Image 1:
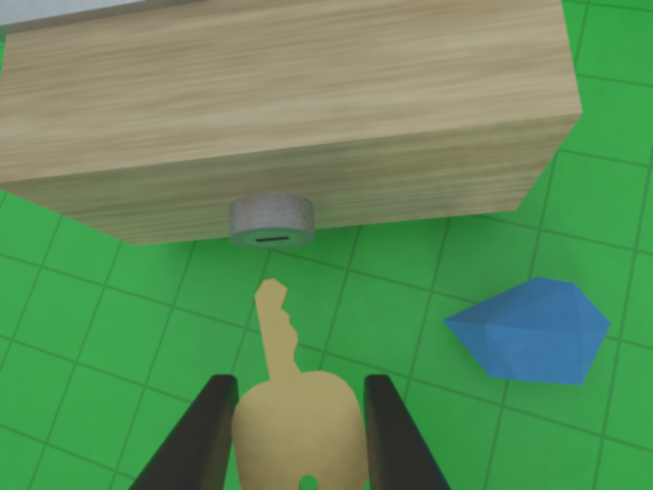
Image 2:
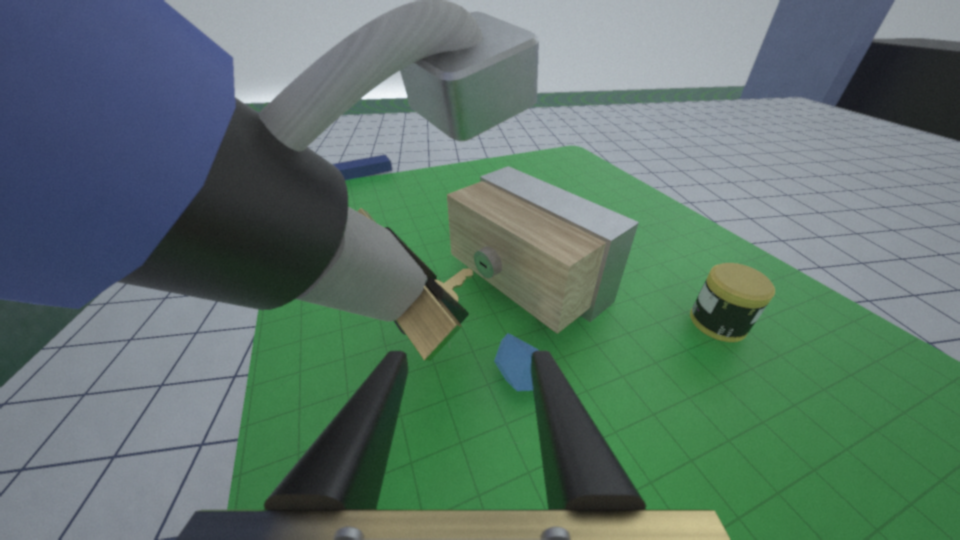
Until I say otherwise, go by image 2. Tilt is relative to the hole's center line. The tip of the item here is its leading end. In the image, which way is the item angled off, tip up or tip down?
Tip up

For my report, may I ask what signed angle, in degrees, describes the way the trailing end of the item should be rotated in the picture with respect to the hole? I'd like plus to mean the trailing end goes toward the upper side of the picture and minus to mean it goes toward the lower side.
+7.1°

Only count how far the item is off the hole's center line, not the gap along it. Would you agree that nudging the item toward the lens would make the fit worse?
No

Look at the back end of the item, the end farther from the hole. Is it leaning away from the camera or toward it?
Toward it

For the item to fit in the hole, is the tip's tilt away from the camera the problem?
Yes

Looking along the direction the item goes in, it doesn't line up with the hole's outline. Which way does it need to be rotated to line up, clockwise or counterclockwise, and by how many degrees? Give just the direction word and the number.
counterclockwise 9.6
